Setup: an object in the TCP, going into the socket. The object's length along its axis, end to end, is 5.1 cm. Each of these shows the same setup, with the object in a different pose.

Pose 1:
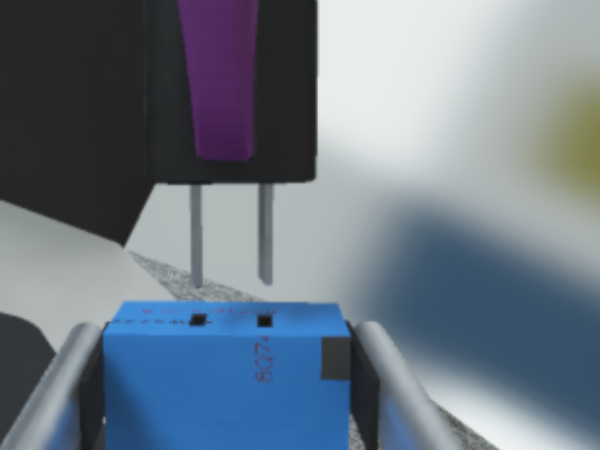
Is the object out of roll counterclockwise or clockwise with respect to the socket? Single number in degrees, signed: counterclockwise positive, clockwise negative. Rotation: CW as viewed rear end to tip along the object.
10
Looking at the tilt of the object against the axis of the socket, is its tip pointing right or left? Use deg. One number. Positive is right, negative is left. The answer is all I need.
0
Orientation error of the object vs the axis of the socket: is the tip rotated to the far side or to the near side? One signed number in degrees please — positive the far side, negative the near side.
-2
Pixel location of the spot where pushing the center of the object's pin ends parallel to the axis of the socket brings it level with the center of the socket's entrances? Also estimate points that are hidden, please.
[231, 328]

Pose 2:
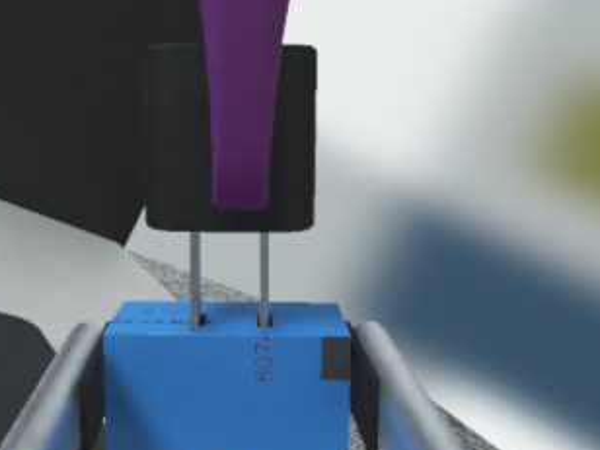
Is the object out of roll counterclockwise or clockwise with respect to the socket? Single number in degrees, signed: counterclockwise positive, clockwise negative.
0
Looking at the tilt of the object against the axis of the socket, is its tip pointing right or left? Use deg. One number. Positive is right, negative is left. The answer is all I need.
0
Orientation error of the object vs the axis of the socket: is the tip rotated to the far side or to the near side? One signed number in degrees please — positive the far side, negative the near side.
-1
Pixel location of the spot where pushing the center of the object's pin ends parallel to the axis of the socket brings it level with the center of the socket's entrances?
[229, 326]

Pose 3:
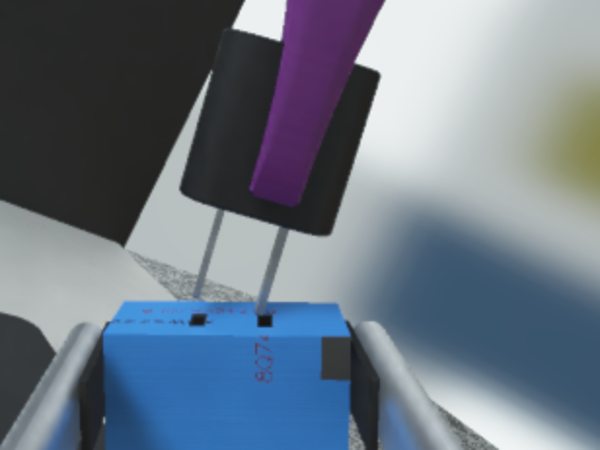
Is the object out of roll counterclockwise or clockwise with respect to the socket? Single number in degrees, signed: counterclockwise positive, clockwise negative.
0
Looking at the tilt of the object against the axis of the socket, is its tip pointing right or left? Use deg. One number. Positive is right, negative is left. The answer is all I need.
-16
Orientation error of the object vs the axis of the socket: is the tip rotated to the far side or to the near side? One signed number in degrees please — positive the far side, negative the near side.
1
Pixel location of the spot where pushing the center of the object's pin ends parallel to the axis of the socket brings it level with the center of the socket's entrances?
[227, 312]

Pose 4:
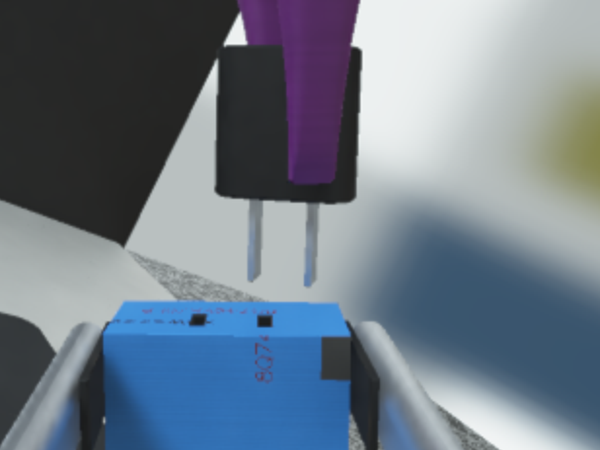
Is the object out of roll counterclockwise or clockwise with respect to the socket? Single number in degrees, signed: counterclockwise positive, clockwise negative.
-15
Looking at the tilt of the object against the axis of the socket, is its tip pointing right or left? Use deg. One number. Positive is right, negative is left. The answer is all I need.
-1
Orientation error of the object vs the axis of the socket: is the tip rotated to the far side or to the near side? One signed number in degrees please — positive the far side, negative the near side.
-1
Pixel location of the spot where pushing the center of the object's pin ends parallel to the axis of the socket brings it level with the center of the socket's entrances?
[281, 290]

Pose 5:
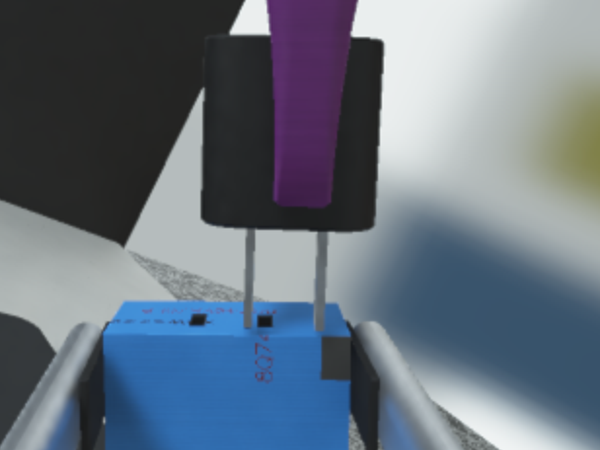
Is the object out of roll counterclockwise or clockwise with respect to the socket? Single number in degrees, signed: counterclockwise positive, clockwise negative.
-1
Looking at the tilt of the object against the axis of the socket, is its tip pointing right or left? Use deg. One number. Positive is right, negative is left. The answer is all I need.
-2
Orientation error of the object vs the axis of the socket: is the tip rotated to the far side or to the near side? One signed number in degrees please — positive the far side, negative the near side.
0
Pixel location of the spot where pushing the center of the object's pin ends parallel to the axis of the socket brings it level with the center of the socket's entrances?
[282, 332]

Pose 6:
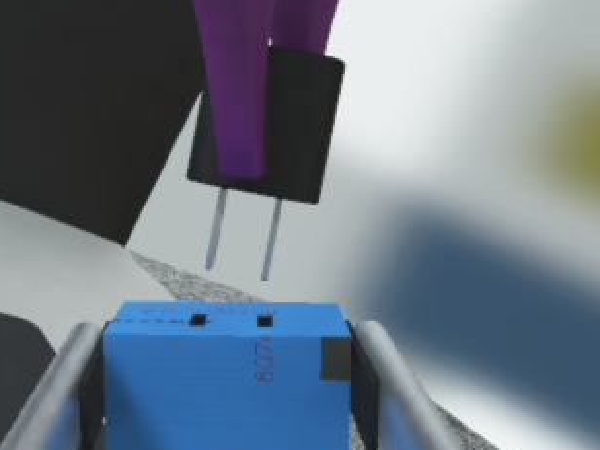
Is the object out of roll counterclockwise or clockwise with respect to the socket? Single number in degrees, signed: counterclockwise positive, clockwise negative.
-3
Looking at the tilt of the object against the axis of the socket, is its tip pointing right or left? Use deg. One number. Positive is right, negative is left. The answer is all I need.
-11
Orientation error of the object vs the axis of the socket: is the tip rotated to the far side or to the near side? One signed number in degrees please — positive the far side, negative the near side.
-5
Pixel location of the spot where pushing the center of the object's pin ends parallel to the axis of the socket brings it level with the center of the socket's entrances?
[236, 284]

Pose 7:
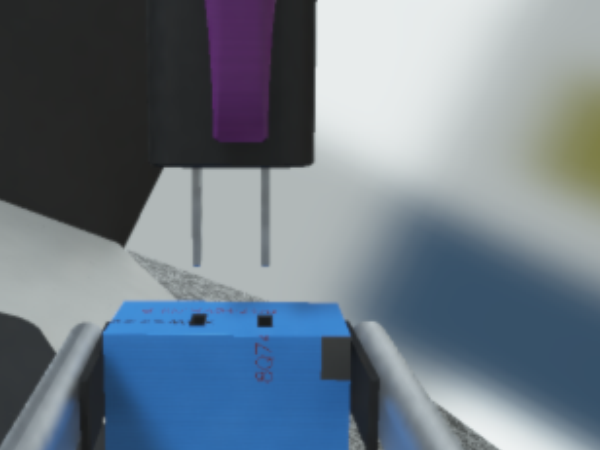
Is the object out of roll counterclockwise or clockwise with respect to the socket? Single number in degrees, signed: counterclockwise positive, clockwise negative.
0
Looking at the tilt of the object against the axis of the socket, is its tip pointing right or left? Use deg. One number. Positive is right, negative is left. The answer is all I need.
0
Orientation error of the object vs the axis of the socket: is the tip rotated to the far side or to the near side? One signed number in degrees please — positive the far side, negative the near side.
0
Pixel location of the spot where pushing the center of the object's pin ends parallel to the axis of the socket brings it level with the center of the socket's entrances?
[231, 320]

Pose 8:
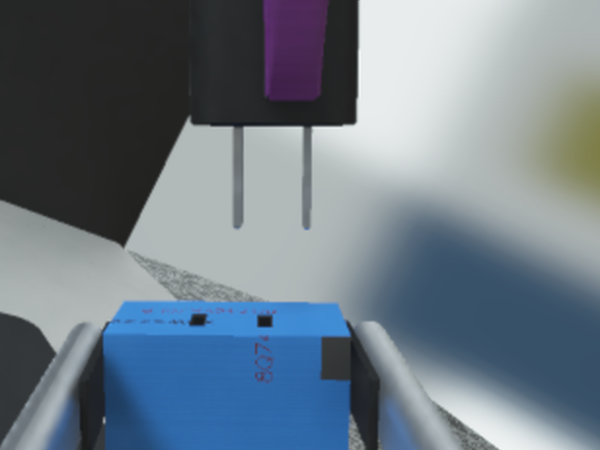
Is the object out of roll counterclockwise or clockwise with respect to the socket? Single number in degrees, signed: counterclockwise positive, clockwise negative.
-2
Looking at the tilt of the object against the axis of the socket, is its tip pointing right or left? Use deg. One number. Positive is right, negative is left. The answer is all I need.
0
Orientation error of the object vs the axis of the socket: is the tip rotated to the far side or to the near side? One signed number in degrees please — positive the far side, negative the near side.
-1
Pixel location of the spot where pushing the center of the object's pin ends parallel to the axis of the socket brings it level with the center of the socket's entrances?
[271, 321]
